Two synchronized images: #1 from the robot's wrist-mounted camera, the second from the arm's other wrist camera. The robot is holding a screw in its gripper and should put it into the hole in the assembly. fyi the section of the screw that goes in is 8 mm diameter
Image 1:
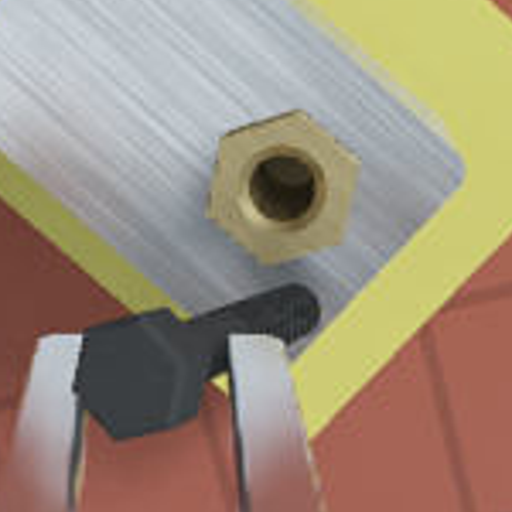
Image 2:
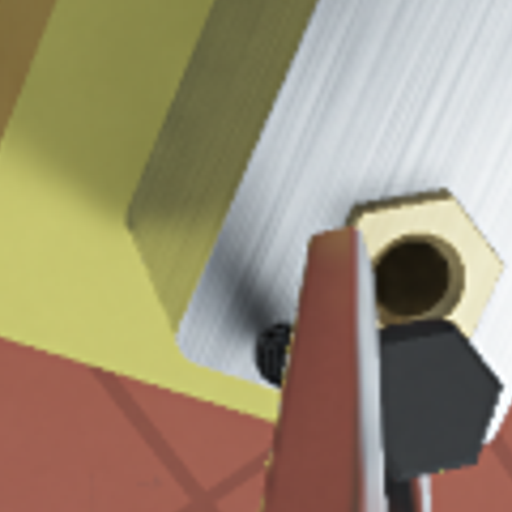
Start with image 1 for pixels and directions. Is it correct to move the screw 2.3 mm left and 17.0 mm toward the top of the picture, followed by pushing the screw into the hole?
Not yet. Swing the screw's tail end 16 deg right and 6 deg toward the bottom of the picture, pivoting on its tip. Then make that move, and guide it straight in.
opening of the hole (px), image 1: (281, 189)
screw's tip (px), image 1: (295, 310)
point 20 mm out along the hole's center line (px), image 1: (272, 215)
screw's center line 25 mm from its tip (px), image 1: (229, 337)
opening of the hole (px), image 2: (415, 283)
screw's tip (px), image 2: (287, 355)
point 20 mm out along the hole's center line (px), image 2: (469, 345)
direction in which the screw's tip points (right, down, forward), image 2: [-0.27, -0.01, 0.96]
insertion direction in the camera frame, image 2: [-0.27, -0.31, 0.91]
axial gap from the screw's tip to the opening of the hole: 1.2 mm
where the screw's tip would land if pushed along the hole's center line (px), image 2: (284, 351)
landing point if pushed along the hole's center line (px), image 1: (295, 308)

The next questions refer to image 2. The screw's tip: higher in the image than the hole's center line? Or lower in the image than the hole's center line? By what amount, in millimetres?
6.9 mm lower

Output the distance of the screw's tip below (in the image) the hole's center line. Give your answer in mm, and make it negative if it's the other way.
6.9
